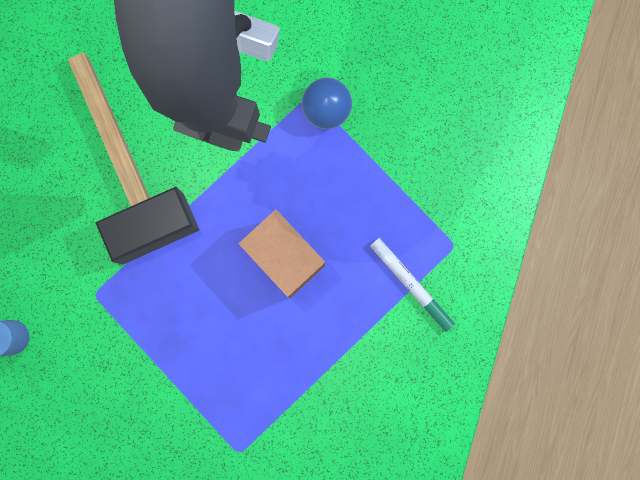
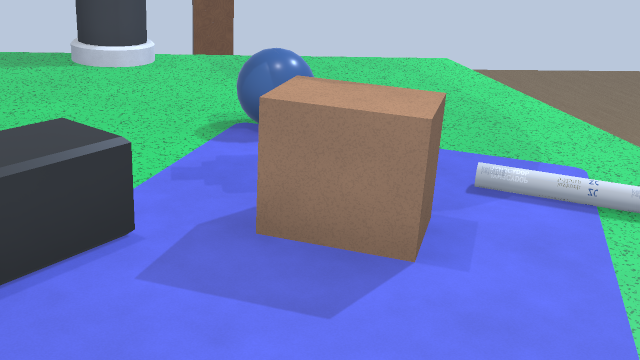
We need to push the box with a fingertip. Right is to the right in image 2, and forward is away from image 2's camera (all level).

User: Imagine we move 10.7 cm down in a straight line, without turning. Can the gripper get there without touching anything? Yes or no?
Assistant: Yes
